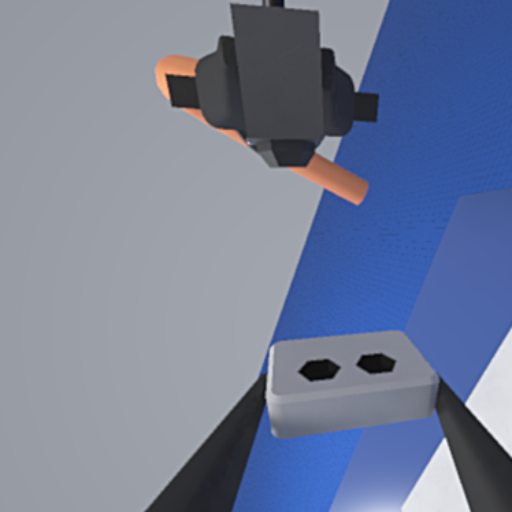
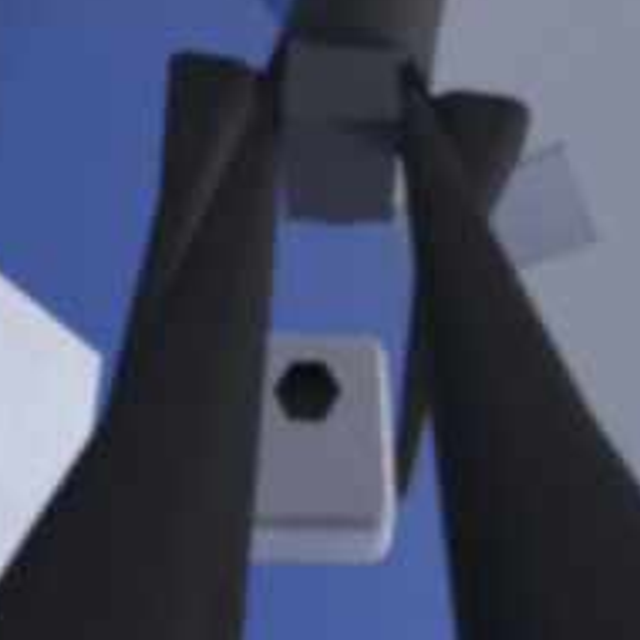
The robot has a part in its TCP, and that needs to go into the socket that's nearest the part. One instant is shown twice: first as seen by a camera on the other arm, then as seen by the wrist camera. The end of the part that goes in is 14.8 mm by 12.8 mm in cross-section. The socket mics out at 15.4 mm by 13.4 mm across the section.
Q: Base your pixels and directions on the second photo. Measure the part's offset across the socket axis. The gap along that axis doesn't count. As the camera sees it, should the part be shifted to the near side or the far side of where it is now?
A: the far side
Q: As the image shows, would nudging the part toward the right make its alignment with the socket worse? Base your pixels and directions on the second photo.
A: Yes
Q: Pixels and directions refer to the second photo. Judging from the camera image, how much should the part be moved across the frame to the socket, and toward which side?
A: 5 mm toward the left
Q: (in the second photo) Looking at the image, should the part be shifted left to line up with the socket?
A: Yes
